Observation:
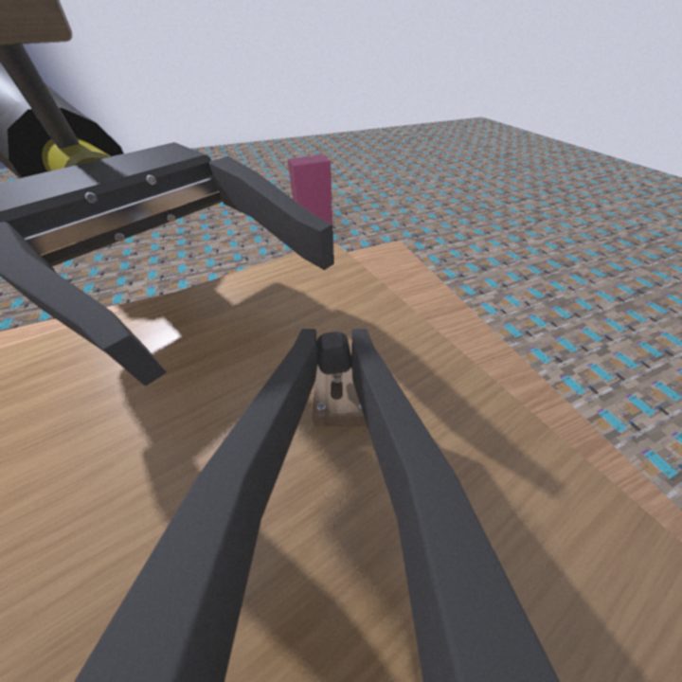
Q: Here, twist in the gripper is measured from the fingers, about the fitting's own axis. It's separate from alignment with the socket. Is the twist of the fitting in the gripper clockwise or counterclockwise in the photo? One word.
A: counterclockwise
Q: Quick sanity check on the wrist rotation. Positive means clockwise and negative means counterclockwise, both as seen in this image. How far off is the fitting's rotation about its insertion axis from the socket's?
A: -7°
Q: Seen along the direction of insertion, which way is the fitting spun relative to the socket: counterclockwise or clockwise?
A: It's spun counterclockwise.
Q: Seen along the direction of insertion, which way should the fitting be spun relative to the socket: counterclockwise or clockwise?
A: It should be spun clockwise.
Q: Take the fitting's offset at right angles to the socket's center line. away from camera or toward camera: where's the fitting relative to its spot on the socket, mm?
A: away from camera, 5.5 mm
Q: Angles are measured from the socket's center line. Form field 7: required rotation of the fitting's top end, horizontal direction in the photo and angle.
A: Right, 4°
